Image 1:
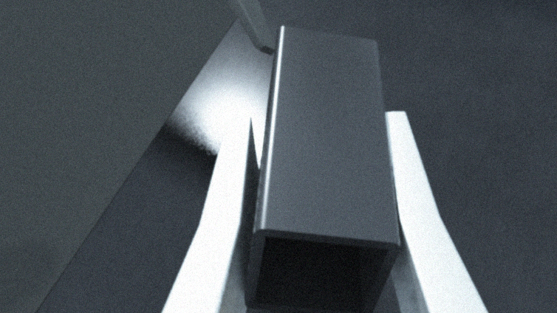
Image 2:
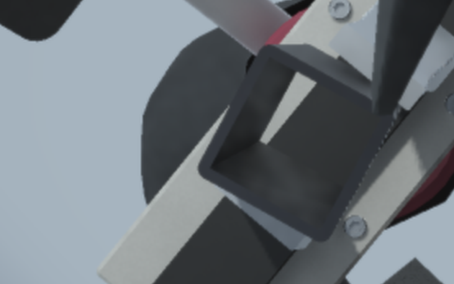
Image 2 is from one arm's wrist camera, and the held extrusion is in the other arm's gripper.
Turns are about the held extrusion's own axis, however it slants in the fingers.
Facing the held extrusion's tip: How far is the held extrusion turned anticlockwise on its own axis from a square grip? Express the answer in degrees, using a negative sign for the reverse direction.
+10.8

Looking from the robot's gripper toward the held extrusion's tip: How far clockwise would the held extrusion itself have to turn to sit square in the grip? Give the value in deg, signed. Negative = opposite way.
-10.8

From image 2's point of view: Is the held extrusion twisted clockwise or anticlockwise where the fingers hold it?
Anticlockwise
